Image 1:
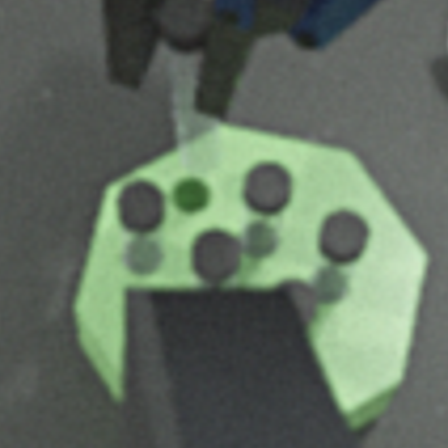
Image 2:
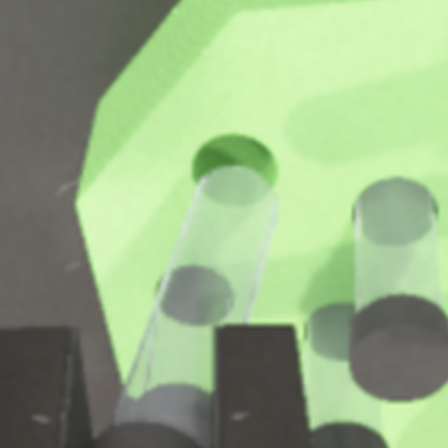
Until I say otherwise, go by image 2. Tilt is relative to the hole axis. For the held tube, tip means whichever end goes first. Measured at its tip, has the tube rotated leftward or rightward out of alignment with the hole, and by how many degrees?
Rightward, 7°

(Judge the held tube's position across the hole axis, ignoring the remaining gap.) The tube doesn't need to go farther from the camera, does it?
Yes, it does.

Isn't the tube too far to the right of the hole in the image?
Yes

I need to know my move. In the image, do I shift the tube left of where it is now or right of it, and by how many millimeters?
Left of it, 1 mm

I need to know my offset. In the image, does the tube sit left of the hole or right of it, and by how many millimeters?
Right of it, 1 mm

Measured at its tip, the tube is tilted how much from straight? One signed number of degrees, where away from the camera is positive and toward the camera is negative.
+3°
